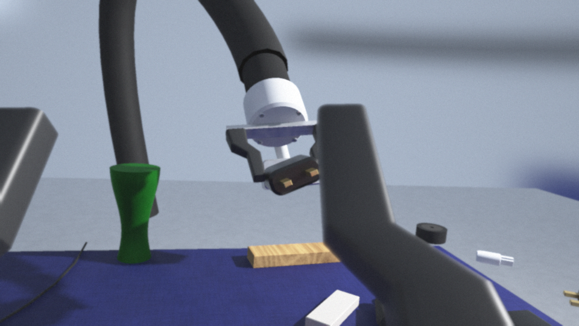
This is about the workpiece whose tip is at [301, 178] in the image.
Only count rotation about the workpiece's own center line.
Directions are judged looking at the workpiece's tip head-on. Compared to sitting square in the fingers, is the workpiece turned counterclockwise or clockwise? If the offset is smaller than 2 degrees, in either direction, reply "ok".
counterclockwise
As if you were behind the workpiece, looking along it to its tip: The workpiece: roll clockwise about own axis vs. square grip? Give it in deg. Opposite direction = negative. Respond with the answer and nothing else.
17
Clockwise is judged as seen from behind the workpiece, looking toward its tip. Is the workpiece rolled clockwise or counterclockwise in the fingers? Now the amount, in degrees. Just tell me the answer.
17 degrees clockwise
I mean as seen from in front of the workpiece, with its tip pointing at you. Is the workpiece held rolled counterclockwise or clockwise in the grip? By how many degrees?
17 degrees counterclockwise
